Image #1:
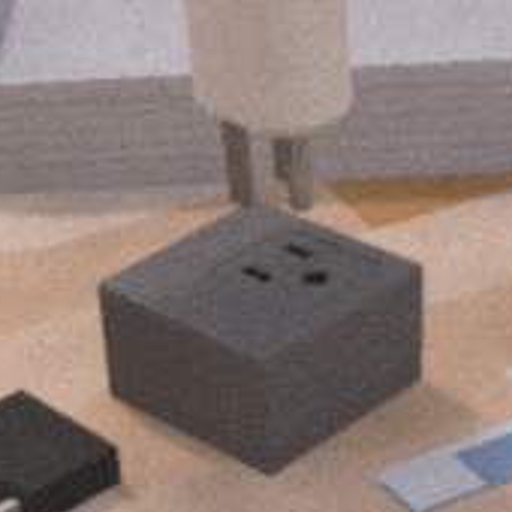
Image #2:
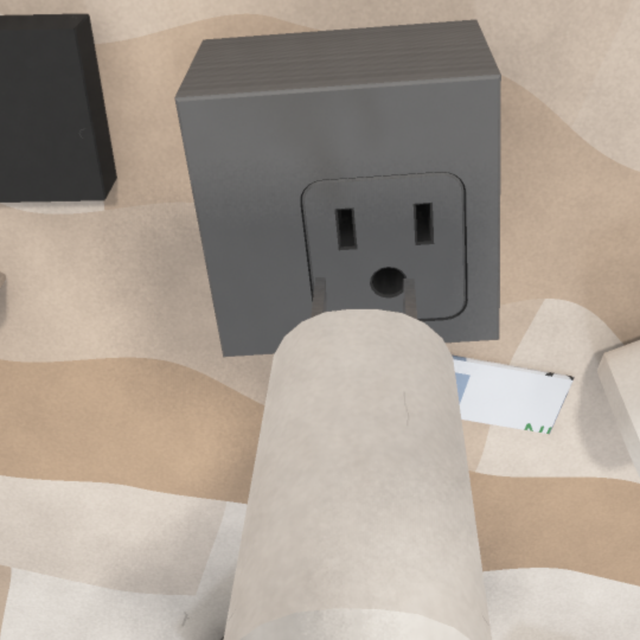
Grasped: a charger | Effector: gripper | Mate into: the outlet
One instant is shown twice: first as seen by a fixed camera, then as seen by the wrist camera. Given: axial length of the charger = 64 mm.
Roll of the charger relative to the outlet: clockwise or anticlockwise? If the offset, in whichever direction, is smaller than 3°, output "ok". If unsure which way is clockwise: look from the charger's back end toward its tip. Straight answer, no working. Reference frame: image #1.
clockwise
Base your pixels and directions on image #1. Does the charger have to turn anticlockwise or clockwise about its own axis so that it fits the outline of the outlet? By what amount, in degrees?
4° anticlockwise
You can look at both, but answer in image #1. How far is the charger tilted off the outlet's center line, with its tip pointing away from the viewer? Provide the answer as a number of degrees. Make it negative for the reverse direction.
-1
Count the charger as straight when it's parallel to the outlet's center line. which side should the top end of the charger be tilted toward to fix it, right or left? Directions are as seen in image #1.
right
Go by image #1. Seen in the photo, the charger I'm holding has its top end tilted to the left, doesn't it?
Yes
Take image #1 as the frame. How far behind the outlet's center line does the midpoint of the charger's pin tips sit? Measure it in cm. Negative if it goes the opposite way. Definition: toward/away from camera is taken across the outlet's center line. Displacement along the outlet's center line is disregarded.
-0.35
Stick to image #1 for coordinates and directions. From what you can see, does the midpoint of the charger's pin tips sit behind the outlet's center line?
no
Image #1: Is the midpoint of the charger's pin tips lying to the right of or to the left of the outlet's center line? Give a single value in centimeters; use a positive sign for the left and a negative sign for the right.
+0.21
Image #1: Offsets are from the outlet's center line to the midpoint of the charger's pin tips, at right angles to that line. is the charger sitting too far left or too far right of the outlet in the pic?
too far left
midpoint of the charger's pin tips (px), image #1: [282, 200]
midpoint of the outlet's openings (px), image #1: [295, 269]
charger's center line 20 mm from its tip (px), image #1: [273, 106]
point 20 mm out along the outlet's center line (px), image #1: [291, 181]
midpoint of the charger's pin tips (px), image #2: [364, 324]
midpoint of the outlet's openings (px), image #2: [386, 253]
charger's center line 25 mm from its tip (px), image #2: [362, 442]
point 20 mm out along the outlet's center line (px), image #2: [391, 327]
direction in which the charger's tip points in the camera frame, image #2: [0.02, -0.42, 0.91]
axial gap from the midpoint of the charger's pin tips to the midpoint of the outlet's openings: 1.77 cm
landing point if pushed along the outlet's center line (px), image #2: [363, 259]
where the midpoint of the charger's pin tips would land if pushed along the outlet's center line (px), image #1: [285, 278]
